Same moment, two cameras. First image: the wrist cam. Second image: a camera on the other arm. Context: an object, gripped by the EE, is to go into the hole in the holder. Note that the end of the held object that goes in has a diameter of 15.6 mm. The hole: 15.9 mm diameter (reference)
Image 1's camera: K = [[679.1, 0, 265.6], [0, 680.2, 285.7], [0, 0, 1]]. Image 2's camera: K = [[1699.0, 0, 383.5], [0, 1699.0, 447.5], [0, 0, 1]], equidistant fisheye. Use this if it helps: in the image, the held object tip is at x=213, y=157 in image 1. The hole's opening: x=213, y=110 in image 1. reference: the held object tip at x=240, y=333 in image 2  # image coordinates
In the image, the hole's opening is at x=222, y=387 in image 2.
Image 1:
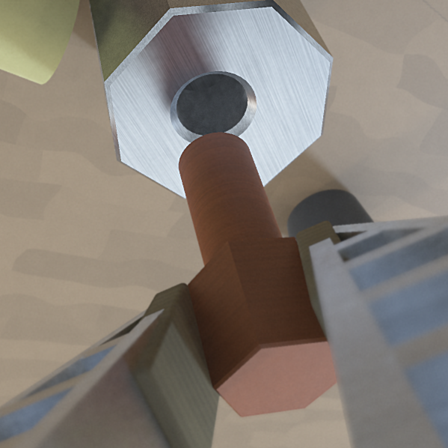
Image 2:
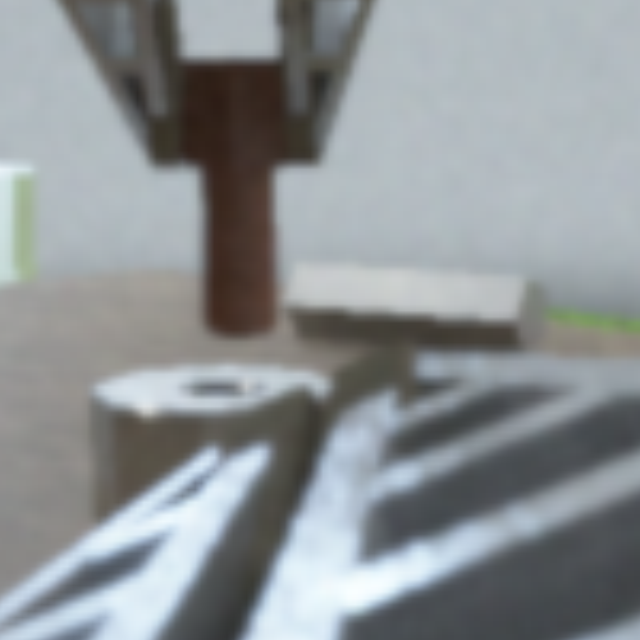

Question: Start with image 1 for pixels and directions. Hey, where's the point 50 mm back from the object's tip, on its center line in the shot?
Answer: x=274, y=347
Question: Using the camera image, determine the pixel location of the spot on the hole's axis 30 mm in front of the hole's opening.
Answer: x=245, y=203
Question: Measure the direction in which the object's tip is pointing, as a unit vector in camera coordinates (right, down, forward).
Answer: [-0.25, -0.75, 0.61]
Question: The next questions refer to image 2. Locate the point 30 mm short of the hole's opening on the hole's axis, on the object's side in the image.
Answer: x=219, y=242
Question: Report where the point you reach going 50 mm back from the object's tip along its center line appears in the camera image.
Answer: x=236, y=90
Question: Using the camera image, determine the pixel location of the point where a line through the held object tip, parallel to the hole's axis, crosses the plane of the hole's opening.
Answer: x=241, y=385
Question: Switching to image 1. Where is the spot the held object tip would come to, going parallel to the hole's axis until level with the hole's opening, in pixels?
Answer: x=203, y=126
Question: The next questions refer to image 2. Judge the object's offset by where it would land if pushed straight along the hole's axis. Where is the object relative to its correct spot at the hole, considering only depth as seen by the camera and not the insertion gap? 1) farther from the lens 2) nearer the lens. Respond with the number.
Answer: 1
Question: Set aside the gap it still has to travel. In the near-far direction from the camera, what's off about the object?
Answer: It's too far from the camera.
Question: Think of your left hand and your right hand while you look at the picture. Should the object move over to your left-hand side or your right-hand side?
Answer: It should move over to the left-hand side.
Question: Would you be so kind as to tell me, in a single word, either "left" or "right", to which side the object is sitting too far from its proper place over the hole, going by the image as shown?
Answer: right
